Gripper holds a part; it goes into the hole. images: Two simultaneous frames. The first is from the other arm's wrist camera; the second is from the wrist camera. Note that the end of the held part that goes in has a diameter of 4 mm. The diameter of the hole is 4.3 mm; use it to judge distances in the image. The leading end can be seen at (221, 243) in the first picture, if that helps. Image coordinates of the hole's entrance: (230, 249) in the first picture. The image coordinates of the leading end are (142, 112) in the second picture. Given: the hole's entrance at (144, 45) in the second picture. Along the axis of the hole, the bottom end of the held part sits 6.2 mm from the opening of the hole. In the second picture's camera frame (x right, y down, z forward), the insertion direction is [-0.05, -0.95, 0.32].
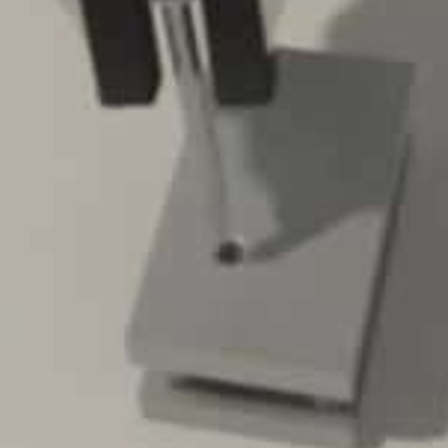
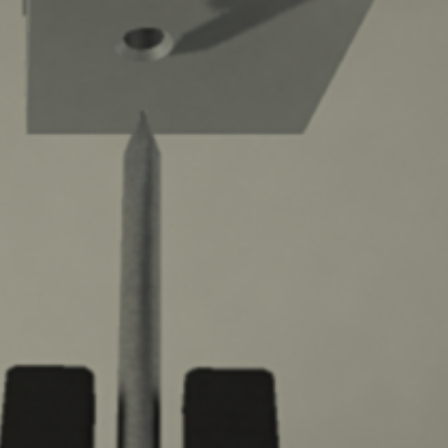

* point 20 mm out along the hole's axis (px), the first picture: (219, 173)
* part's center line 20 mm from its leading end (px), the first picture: (202, 146)
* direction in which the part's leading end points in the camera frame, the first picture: [0.13, 0.76, 0.64]
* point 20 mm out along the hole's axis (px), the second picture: (157, 217)
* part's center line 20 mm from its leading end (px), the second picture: (140, 271)
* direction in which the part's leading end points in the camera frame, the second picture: [0.03, -0.88, 0.48]
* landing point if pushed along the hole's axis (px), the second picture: (139, 62)
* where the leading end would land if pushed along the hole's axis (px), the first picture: (224, 266)

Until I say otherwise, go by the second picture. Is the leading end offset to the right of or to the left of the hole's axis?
left

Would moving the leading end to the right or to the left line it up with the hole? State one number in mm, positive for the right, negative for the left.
0.7

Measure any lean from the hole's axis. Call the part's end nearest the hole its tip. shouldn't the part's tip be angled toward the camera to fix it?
yes

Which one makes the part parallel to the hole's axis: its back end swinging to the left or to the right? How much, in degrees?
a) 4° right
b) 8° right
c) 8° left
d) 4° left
a

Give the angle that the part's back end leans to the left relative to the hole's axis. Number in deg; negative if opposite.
4

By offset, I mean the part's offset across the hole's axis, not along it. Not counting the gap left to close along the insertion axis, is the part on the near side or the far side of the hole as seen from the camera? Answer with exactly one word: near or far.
far
